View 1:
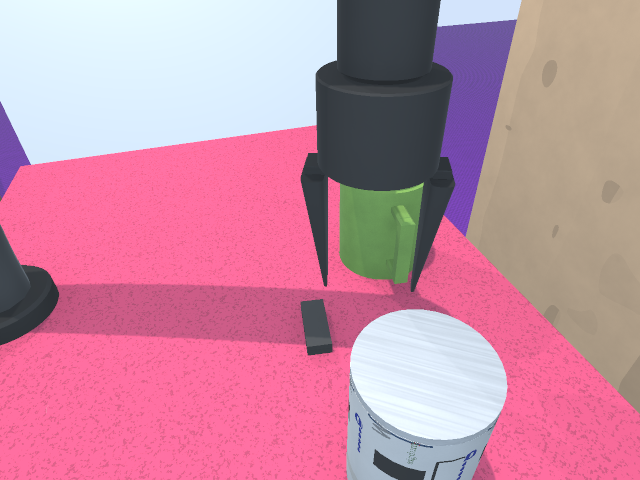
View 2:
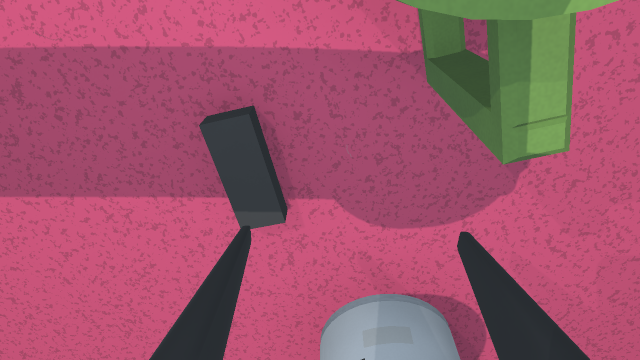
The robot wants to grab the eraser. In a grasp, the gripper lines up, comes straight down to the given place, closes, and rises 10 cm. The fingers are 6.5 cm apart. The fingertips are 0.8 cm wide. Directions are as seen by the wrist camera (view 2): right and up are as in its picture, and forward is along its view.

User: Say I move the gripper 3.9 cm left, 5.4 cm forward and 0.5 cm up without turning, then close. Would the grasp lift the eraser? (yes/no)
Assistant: yes

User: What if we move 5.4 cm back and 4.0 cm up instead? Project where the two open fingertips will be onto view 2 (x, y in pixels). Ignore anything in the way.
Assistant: (194, 49) and (572, 58)

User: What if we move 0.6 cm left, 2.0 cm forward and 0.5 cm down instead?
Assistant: (245, 238) and (423, 243)

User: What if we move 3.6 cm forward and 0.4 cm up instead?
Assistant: (266, 212) and (426, 216)

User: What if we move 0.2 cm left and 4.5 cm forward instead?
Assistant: (264, 219) and (415, 223)

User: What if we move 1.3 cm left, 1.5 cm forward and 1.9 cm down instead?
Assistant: (221, 280) and (405, 285)
